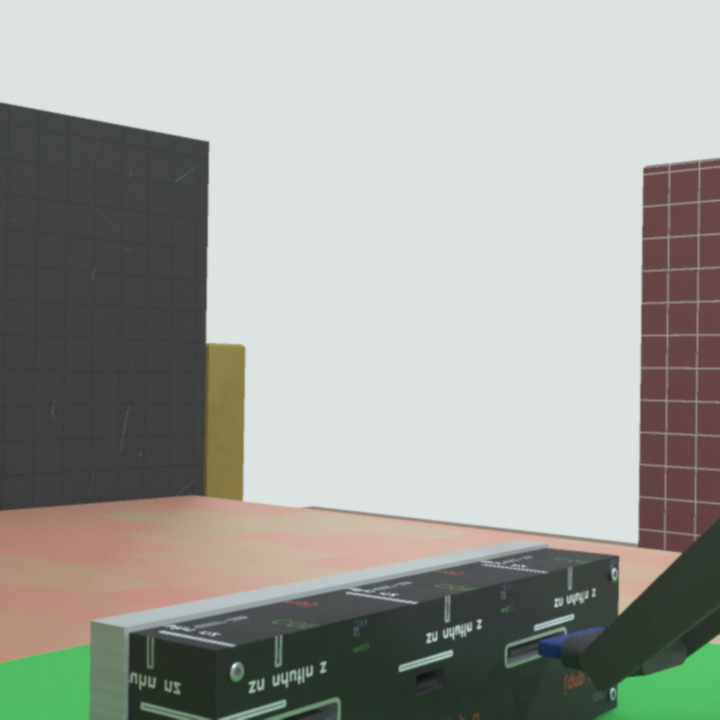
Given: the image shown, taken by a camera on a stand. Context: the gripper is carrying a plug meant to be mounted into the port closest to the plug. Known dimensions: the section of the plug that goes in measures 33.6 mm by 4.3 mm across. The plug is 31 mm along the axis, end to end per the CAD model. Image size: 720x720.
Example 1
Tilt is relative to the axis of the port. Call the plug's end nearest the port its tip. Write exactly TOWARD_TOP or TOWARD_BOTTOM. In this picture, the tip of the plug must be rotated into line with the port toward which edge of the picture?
TOWARD_BOTTOM
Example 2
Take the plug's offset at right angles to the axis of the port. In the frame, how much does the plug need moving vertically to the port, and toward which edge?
3 mm, toward the bottom edge
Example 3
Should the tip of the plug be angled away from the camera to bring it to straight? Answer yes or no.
no
